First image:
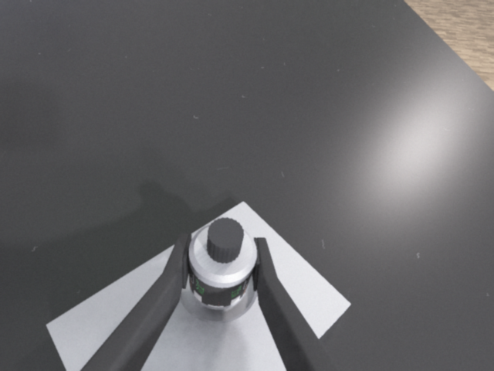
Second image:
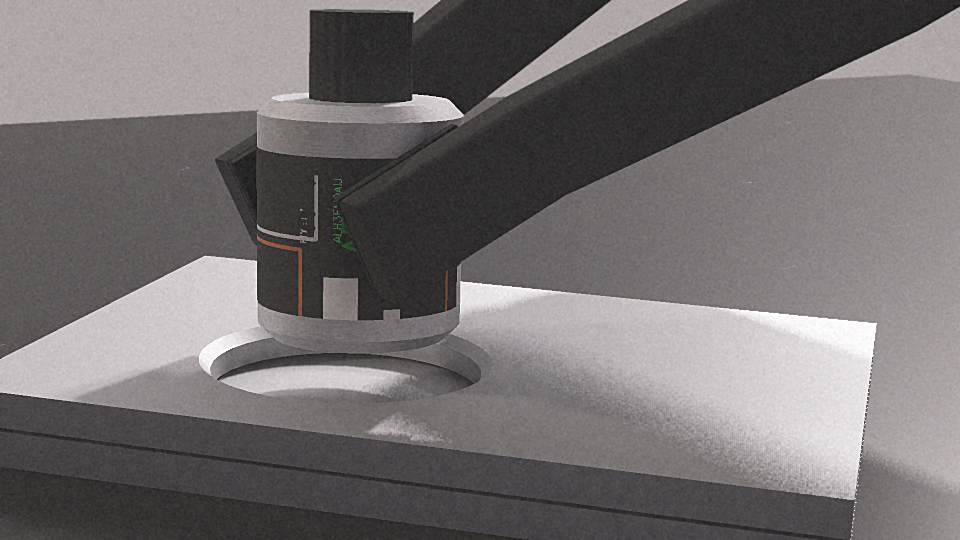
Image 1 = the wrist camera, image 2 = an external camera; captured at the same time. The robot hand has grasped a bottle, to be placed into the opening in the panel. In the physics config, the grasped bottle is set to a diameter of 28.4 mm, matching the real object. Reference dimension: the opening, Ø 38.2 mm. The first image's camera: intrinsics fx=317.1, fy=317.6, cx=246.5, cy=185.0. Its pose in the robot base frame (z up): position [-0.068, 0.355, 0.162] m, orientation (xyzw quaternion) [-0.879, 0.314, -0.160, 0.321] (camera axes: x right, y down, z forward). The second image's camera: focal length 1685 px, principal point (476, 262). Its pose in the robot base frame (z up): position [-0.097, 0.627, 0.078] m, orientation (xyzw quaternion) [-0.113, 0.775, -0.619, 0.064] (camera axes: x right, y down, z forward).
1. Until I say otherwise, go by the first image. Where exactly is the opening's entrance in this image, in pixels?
(218, 281)

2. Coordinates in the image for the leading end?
(218, 281)

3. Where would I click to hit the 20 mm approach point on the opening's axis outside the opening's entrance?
(219, 262)

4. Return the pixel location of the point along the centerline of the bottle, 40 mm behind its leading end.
(225, 239)

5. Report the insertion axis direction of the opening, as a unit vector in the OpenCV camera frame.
[-0.08, 0.67, 0.74]

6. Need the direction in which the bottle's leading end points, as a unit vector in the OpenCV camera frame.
[-0.13, 0.65, 0.75]

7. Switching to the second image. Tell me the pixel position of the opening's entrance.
(346, 358)

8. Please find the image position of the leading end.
(358, 333)

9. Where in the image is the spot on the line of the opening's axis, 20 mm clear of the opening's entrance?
(349, 219)

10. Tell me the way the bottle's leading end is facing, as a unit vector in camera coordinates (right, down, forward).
[-0.02, 0.98, 0.17]

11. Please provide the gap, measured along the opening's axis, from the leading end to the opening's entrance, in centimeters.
0.3 cm

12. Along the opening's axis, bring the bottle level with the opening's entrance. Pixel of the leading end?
(358, 356)

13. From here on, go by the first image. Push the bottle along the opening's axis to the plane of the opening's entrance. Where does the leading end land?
(218, 284)

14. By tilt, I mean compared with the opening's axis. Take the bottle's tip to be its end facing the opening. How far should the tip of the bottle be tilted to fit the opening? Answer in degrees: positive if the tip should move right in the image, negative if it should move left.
+3°

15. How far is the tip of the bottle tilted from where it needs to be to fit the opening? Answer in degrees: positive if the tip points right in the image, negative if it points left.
-3°

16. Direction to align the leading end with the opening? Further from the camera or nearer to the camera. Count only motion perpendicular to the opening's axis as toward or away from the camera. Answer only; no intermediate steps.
further

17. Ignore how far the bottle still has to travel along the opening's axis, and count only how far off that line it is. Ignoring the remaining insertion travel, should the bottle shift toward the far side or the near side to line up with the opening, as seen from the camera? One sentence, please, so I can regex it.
It should shift toward the far side.

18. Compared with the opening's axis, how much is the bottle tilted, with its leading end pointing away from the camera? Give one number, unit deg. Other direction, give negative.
1

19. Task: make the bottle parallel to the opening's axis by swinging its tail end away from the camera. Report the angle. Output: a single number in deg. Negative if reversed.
1

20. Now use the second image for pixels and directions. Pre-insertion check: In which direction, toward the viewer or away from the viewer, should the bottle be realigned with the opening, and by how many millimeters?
Toward the viewer, 1 mm

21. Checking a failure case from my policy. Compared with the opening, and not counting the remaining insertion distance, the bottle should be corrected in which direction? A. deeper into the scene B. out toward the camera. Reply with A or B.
B

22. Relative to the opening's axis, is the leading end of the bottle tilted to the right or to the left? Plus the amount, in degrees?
right, 1°
